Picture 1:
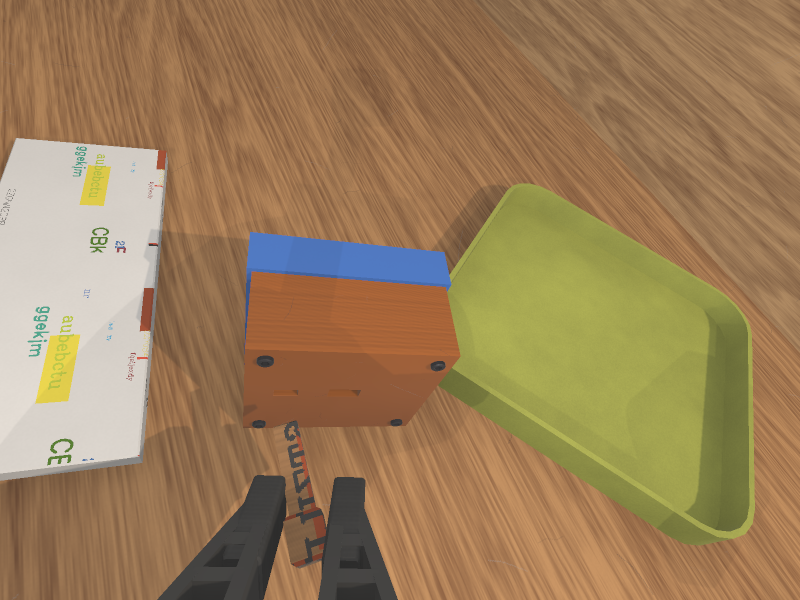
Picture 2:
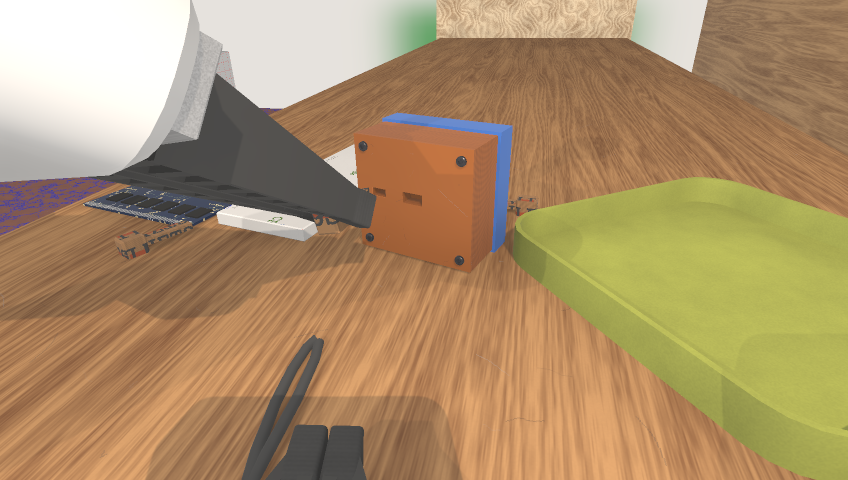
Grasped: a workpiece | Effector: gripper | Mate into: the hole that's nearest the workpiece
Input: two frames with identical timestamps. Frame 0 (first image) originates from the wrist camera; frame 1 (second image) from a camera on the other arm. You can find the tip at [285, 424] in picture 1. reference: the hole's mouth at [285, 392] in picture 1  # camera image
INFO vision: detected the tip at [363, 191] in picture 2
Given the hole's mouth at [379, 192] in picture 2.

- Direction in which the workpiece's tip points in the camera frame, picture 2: [0.30, -0.43, 0.85]
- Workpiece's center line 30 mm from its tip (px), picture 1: [307, 531]
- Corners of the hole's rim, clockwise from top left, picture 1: [274, 390], [298, 390], [297, 395], [273, 395]
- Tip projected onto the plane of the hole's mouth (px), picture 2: [378, 183]
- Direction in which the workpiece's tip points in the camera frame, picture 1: [-0.31, -0.81, 0.50]
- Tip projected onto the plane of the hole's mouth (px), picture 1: [286, 386]
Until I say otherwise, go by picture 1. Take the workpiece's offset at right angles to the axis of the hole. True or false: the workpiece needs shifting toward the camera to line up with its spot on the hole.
False
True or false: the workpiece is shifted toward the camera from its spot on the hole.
True
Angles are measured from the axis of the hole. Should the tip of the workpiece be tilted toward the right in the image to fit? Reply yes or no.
yes
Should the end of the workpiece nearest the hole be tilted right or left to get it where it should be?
right
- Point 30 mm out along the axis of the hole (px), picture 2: [340, 214]
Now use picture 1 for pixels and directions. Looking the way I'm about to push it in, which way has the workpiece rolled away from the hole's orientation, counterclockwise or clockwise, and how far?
Counterclockwise, 12.5°.
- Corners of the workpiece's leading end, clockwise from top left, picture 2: [355, 189], [369, 187], [371, 194], [357, 196]
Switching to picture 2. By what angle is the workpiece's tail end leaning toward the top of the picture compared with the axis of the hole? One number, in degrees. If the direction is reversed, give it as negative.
-6.0
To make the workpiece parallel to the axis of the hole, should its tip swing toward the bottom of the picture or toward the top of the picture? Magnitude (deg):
Down, 6.0°
